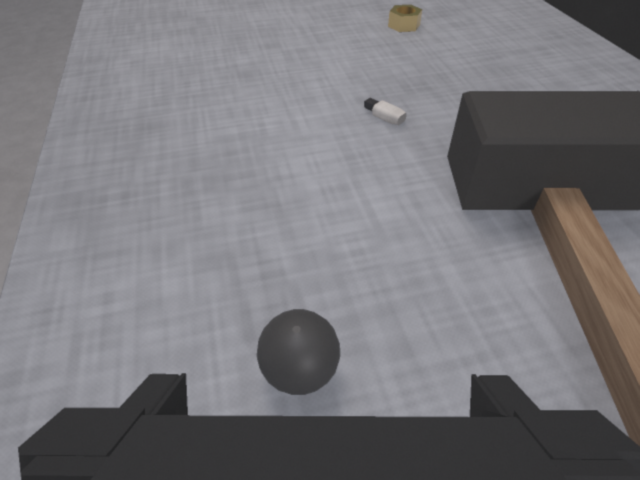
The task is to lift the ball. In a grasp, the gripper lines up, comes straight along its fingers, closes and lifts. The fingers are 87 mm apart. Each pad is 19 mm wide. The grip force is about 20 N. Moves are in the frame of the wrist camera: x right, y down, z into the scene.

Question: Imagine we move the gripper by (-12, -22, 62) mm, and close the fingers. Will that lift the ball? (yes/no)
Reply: no

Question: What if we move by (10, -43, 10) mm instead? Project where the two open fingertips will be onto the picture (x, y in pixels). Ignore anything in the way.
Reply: (225, 259) and (488, 259)

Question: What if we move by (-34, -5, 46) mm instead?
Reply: (139, 348) and (349, 348)

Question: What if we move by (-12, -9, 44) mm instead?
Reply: (189, 340) and (403, 340)

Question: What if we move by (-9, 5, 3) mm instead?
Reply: (162, 413) and (438, 415)

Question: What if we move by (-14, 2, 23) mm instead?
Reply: (167, 383) and (408, 384)

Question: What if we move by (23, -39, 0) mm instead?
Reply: (261, 276) and (543, 276)
